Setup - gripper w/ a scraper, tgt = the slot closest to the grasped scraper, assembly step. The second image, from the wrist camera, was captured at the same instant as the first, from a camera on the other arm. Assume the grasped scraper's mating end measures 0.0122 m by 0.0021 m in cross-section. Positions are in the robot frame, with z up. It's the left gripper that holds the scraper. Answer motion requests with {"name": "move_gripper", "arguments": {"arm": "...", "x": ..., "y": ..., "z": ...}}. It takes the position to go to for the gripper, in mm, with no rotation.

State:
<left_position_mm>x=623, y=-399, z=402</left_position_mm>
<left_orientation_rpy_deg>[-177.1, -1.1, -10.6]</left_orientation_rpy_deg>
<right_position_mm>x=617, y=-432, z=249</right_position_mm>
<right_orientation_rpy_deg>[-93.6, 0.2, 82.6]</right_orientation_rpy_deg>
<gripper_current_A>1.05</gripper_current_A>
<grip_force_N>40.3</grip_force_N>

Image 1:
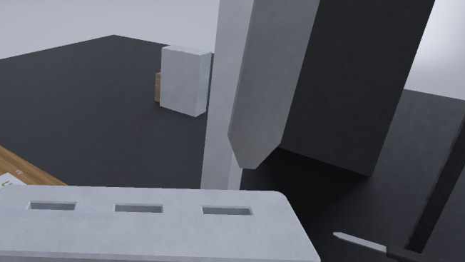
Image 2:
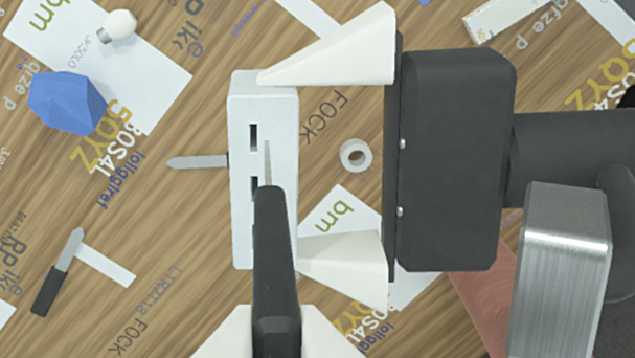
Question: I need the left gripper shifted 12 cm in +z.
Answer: {"name": "move_gripper", "arguments": {"arm": "left", "x": 623, "y": -399, "z": 522}}

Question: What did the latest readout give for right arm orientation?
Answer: [-93.6, 0.2, 82.6]
